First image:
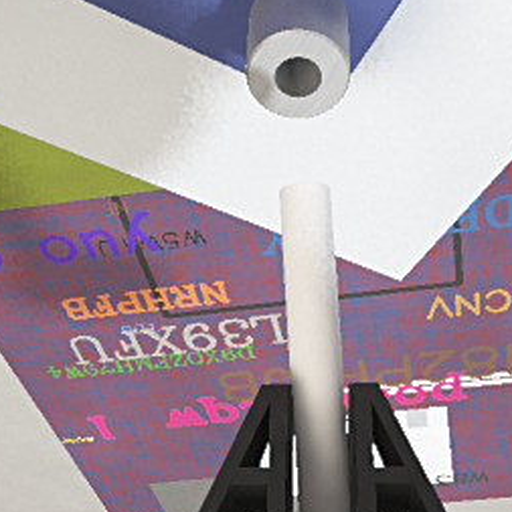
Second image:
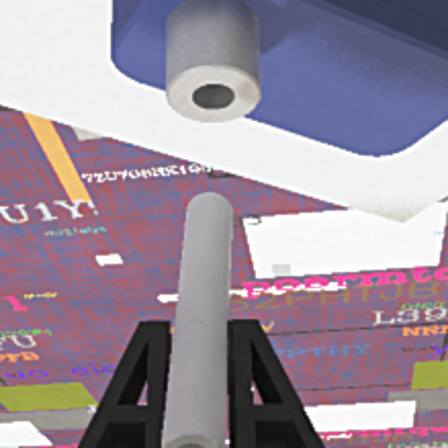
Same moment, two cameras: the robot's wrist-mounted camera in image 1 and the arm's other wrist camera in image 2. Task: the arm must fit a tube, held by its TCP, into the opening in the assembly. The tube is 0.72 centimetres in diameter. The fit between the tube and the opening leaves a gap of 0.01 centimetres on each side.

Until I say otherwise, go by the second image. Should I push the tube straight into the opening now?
No. Tilt the tube's tail end 3° to the right and 29° away from the viewer, pivoting on its tip. Move the tube 1.0 mm to the right and 2.1 mm away from the viewer. Then push it straight in.
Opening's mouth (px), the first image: [298, 77]
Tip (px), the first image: [304, 190]
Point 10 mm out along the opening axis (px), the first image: [297, 118]
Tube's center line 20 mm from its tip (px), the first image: [314, 330]
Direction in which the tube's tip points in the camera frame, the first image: [-0.06, -0.98, 0.17]
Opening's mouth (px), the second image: [213, 97]
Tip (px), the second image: [209, 212]
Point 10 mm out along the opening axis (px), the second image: [214, 147]
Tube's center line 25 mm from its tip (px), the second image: [202, 309]
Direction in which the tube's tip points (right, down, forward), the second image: [0.06, -0.59, 0.80]
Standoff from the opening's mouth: 23.4 mm
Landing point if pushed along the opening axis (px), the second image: [207, 89]
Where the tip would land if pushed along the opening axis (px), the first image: [304, 88]
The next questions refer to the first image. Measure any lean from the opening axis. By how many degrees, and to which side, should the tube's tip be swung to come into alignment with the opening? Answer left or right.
4 degrees, right
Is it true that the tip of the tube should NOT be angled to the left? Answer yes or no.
yes
